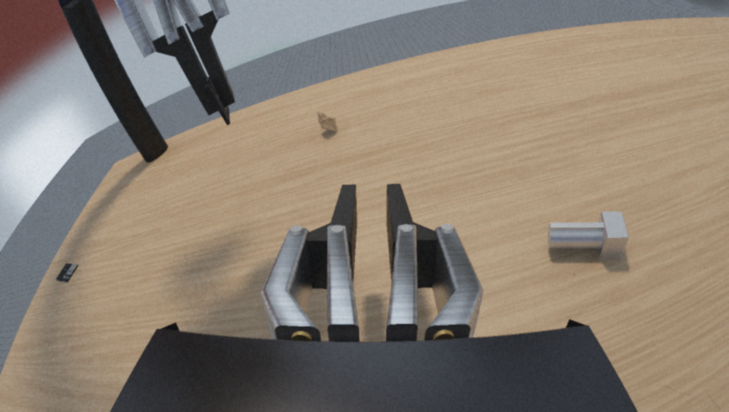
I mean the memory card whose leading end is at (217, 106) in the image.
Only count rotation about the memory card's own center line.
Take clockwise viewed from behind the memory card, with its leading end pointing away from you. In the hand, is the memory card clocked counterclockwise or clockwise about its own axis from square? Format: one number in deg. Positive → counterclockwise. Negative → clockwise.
-4
